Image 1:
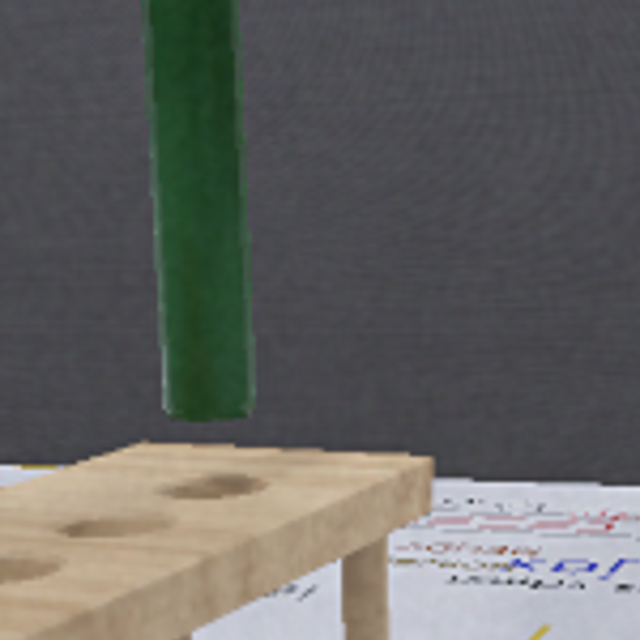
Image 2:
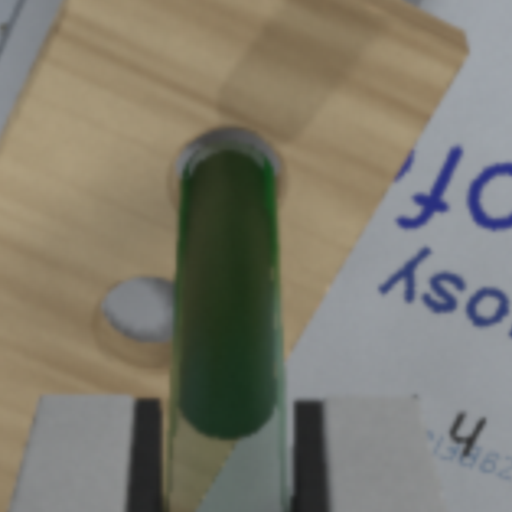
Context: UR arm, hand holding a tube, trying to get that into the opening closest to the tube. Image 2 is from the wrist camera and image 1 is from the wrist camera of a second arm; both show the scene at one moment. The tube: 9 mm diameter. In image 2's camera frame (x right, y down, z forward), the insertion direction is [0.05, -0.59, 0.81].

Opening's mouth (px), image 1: (210, 487)
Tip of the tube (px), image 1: (210, 415)
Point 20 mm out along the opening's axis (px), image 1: (199, 279)
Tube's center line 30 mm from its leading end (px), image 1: (194, 96)
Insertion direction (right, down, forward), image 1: [0.05, 0.96, 0.29]
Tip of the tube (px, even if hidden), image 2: (228, 181)
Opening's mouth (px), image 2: (227, 182)
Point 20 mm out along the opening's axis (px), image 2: (226, 279)
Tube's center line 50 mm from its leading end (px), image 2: (226, 470)
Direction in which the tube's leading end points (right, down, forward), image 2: [0.04, -0.58, 0.81]
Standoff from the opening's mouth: 6.6 mm
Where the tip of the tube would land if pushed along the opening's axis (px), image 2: (228, 152)
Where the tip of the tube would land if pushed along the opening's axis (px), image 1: (213, 481)
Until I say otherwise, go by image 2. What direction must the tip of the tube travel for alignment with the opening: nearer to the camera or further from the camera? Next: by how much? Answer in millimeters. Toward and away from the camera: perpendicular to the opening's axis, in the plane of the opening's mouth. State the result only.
Further, 3.2 mm
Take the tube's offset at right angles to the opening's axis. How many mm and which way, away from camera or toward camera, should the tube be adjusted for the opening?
3.2 mm away from the camera.
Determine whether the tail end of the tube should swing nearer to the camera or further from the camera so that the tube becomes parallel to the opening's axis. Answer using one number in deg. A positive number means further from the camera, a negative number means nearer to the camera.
0
